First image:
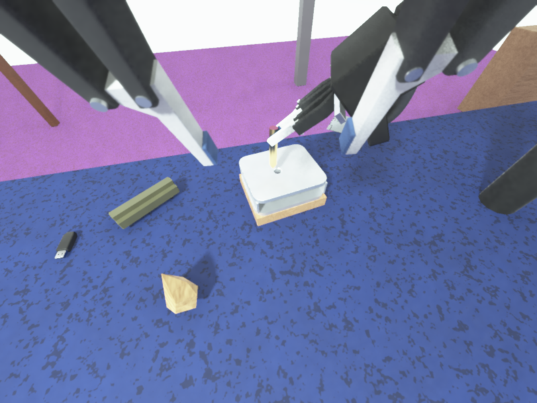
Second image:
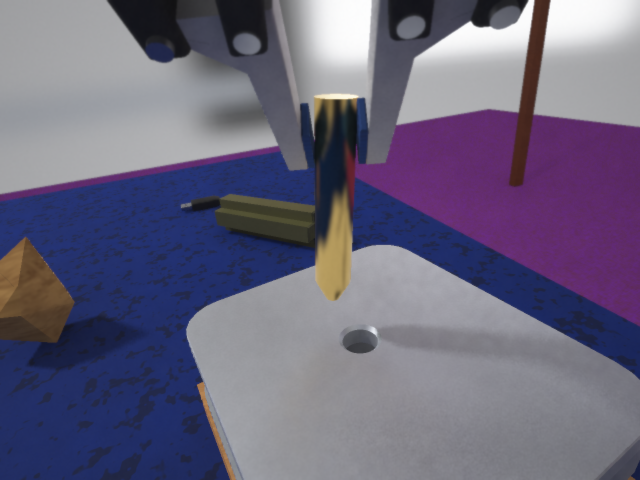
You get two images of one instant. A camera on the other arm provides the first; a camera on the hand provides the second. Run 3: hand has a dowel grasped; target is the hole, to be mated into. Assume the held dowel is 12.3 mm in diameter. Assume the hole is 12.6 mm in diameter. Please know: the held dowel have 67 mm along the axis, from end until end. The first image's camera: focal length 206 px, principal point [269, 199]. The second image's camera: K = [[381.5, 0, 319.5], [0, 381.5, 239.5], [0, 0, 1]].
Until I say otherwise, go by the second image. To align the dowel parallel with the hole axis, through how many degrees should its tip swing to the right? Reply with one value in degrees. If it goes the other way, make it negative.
+5

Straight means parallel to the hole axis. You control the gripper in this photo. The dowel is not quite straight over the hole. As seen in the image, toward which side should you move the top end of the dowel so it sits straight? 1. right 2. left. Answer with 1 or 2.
2

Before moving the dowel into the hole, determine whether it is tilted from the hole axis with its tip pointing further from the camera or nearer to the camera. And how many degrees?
0°

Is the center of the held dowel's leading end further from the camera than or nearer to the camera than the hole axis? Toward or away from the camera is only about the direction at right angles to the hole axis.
Further

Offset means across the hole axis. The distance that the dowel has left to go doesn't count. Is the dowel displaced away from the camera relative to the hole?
Yes
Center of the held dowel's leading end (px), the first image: [272, 167]
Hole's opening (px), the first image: [277, 170]
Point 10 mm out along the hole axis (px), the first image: [277, 166]
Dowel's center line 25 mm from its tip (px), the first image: [273, 154]
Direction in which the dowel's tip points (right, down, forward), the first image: [0.00, 0.70, 0.71]
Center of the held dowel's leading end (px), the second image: [332, 296]
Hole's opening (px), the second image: [360, 338]
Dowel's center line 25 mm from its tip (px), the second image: [333, 233]
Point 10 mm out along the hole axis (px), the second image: [358, 315]
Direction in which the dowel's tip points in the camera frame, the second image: [0.00, 0.89, 0.45]
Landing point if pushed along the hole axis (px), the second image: [335, 327]
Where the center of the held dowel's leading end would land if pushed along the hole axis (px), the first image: [272, 173]
